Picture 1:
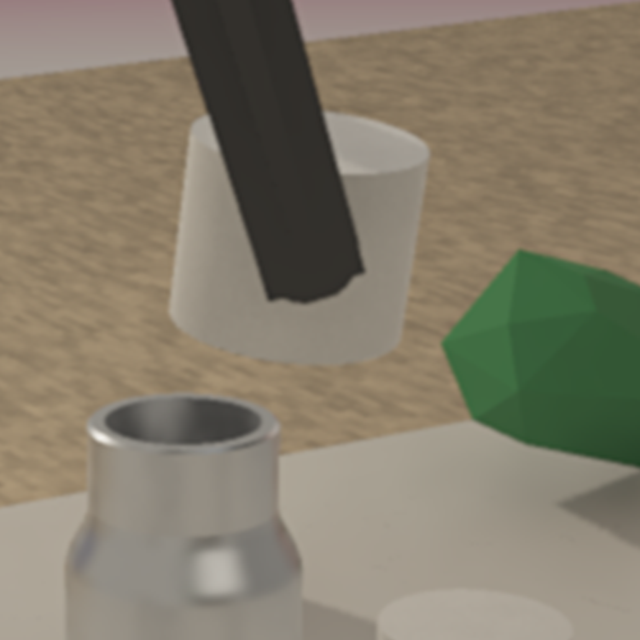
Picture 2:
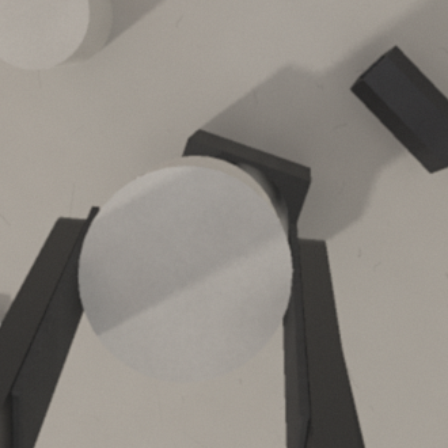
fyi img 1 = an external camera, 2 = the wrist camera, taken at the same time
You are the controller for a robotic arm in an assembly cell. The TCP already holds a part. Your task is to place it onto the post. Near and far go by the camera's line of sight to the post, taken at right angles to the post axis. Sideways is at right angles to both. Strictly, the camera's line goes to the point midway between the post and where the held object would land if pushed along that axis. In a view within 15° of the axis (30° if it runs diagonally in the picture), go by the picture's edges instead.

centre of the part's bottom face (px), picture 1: [283, 323]
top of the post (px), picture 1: [182, 420]
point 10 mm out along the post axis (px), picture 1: [182, 355]
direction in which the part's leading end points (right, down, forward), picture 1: [-0.04, 0.93, 0.37]
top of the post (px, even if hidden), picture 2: [199, 292]
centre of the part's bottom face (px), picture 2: [194, 242]
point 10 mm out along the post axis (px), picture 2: [193, 310]
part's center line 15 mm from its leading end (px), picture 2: [190, 257]
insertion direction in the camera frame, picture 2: [0.06, -0.03, 1.00]
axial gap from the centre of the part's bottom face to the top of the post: 0.0142 m
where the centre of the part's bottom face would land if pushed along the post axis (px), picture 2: [204, 224]
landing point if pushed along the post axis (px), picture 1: [282, 417]

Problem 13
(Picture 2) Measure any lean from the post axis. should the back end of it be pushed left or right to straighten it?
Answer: left

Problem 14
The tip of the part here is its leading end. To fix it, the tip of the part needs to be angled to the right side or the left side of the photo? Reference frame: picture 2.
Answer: It needs to be angled to the right side.

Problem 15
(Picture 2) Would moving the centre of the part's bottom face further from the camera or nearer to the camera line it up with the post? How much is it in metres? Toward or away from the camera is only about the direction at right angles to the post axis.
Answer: 0.0135 m further

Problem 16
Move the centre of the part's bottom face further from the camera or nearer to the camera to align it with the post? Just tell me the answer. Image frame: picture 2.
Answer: further

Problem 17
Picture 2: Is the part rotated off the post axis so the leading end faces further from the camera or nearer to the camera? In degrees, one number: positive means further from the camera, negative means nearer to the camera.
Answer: +7

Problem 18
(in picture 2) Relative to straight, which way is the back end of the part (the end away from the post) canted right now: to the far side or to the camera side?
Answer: Camera side

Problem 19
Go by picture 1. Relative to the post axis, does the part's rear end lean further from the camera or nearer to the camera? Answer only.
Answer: nearer
